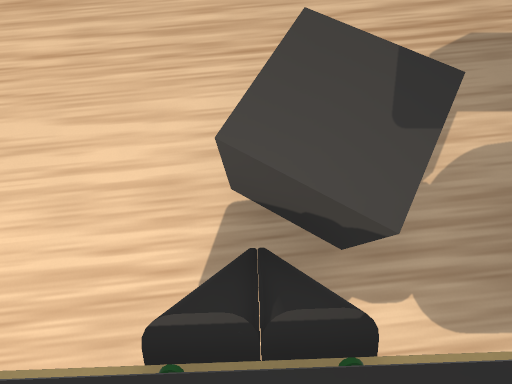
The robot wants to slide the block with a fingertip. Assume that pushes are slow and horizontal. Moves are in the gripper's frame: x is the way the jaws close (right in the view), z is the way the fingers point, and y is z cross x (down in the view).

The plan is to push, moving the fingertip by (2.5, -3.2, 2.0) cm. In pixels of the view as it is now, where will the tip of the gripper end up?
(308, 180)

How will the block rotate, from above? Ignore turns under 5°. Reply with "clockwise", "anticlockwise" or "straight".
straight

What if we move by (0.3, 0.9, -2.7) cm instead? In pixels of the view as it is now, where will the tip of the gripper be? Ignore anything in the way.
(269, 332)
